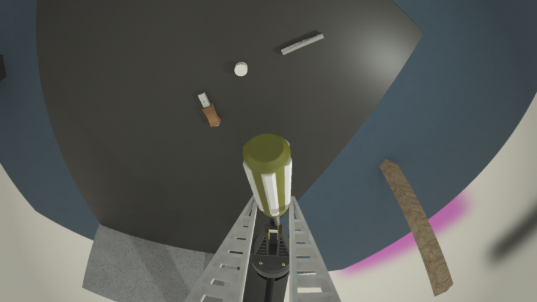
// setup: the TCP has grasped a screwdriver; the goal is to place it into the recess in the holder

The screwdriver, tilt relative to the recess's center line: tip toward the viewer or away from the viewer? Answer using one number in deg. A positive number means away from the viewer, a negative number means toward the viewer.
1

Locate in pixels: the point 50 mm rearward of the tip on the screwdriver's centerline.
(275, 208)

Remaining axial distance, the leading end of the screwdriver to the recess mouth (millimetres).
Hard to tell at this size: roughly 0 to 11 mm. A closer look would settle it.

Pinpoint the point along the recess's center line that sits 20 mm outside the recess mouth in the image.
(273, 217)

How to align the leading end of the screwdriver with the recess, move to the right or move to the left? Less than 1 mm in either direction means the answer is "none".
left

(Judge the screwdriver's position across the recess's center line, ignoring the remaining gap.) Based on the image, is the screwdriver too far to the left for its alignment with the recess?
No

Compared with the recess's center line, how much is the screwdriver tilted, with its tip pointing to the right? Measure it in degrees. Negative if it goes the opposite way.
3

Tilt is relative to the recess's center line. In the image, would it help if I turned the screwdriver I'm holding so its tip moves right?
No

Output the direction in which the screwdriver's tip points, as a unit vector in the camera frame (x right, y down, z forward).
[0.08, 0.59, 0.80]

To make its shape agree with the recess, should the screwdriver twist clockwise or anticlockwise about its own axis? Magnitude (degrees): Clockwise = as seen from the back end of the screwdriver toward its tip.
Hard to tell from this view: probably between 8° clockwise and 38° anticlockwise. A closer look or another angle would help.

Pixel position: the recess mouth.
(273, 223)

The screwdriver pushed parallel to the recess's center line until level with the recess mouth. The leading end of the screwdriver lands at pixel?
(277, 224)
